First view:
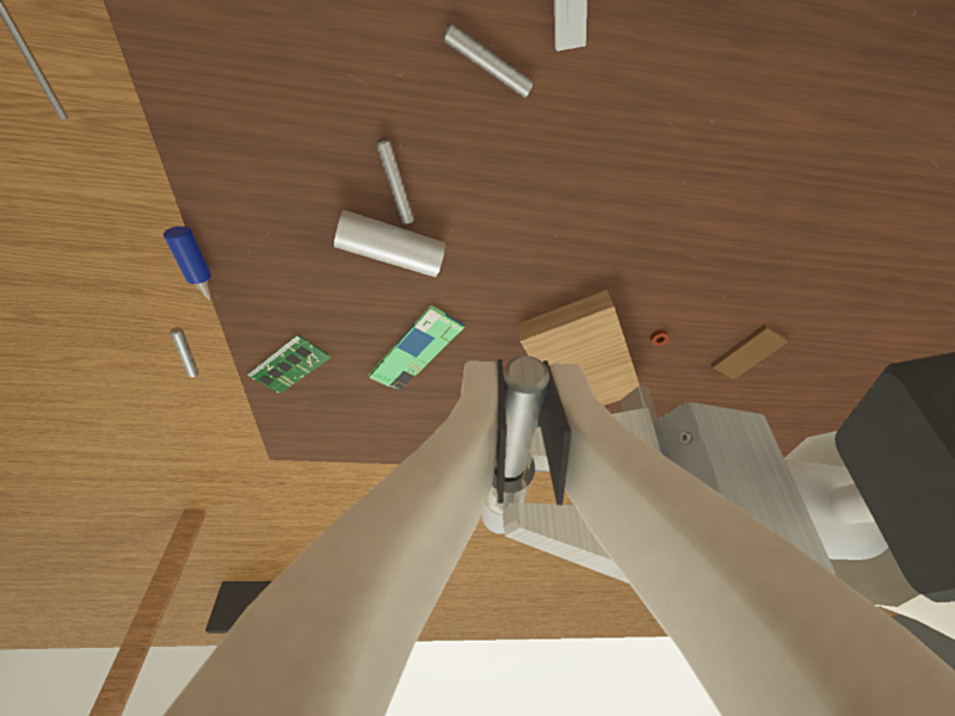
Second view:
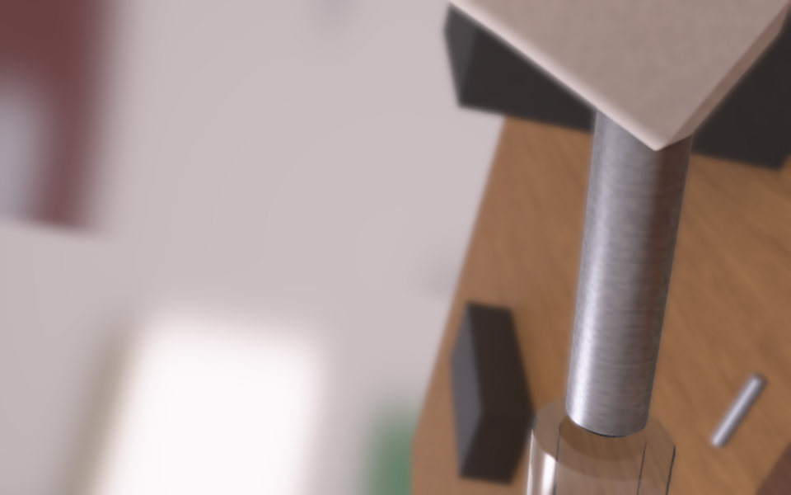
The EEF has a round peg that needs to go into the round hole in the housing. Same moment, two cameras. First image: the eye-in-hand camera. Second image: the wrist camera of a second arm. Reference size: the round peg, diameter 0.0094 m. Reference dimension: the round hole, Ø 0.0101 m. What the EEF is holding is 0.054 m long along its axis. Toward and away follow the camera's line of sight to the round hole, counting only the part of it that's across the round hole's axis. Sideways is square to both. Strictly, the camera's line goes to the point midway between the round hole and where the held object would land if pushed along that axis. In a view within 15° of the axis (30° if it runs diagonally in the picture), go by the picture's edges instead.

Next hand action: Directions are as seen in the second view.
It's lined up and straight, so push it straight in.
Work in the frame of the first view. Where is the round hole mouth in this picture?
[508, 466]
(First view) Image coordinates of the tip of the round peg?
[509, 463]
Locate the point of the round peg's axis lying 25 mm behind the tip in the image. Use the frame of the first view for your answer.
[516, 429]
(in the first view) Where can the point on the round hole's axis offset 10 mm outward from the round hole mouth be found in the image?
[510, 454]
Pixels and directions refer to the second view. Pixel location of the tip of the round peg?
[604, 419]
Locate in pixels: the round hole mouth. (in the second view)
[602, 434]
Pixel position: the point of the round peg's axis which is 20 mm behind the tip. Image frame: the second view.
[625, 262]
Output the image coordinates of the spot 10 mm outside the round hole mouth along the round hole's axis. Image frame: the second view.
[611, 361]
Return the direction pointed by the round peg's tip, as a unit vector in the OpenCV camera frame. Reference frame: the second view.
[0.00, 0.93, 0.36]
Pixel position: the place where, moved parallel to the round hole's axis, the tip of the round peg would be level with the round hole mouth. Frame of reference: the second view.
[602, 434]
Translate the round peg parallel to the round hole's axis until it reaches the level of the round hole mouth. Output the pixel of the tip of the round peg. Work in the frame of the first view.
[509, 466]
